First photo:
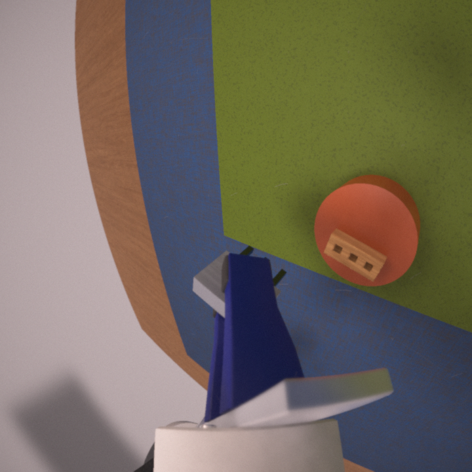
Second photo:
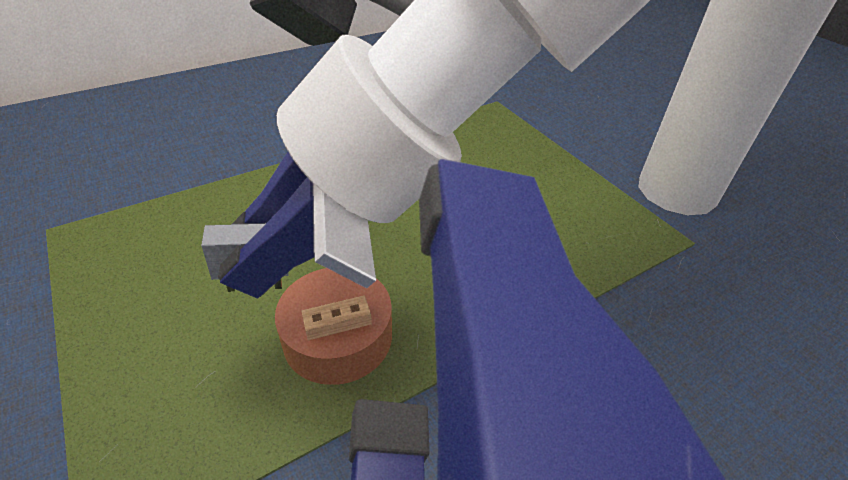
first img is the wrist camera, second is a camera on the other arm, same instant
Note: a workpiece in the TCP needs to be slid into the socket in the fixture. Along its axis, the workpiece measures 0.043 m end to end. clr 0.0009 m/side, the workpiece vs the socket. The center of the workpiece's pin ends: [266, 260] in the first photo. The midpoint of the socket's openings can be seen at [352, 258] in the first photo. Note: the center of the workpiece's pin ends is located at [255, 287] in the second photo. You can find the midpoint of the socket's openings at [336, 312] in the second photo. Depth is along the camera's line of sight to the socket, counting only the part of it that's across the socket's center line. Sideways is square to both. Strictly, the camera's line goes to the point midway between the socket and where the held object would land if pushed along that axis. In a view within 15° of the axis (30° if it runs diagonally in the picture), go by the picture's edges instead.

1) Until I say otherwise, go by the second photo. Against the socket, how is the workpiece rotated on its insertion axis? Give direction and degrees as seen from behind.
Clockwise 9.0°
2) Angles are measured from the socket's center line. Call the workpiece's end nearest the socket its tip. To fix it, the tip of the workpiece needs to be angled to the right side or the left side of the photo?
It needs to be angled to the right side.
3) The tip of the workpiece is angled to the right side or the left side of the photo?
It is angled to the left side.
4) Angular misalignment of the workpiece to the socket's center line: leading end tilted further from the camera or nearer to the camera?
Further
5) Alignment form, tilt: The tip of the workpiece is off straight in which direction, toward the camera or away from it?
The tip is off straight by 4.9° away from the camera.
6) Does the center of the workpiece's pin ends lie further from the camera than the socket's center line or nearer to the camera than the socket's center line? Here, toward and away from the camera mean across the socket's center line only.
Nearer
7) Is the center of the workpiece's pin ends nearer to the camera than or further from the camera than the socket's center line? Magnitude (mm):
Nearer, 2.8 mm
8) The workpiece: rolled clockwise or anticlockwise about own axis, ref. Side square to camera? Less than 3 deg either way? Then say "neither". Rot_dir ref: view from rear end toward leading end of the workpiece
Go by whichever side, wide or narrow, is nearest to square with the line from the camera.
Clockwise
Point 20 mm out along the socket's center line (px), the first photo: [342, 273]
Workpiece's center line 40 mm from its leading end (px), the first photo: [222, 304]
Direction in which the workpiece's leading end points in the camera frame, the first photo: [0.60, -0.48, 0.64]
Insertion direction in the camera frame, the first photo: [0.65, -0.38, 0.66]
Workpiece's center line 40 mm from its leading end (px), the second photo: [245, 237]
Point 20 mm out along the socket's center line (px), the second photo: [333, 291]
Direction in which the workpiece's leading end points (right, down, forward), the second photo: [-0.13, 0.68, 0.72]
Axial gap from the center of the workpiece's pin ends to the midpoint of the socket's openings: 41.3 mm
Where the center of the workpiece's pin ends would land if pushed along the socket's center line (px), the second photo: [269, 333]
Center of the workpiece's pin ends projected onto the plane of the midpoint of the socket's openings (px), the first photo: [300, 233]
